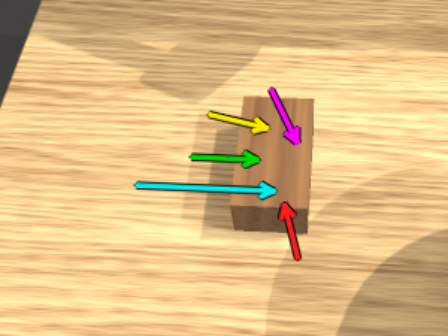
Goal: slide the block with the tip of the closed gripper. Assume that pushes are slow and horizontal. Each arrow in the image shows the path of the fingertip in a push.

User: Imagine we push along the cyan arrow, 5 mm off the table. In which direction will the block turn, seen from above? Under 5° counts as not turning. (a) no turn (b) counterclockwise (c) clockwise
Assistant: b
